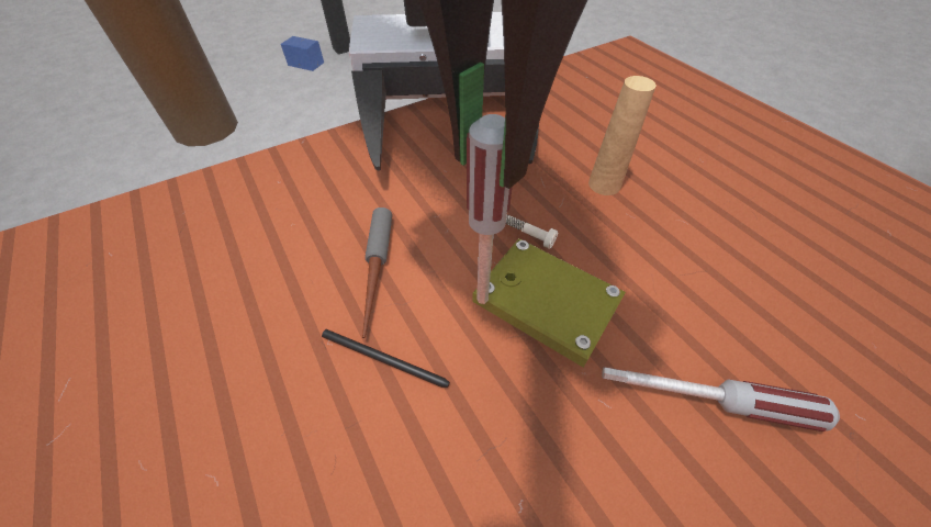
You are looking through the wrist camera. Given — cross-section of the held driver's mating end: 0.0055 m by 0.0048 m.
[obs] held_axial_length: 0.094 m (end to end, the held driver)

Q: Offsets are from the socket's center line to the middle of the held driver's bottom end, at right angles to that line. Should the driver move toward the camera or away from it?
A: away
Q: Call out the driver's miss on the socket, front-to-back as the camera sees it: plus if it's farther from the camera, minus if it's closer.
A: -22 mm
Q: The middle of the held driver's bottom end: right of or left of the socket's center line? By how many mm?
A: left, 13 mm
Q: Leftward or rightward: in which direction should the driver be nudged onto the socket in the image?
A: Rightward
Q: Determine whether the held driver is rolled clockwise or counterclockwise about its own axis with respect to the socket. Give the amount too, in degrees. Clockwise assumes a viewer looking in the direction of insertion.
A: Unclear from this view: probably between 25 degrees clockwise and 5 degrees counterclockwise. I'd look again from closer, or from another side.
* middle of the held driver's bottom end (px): (482, 299)
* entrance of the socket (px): (510, 276)
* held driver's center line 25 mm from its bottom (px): (484, 267)
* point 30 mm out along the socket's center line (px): (516, 238)
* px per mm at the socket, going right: 1.9
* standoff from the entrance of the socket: 8 mm
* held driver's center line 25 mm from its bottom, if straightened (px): (484, 267)
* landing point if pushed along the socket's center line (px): (481, 308)
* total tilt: 0 degrees
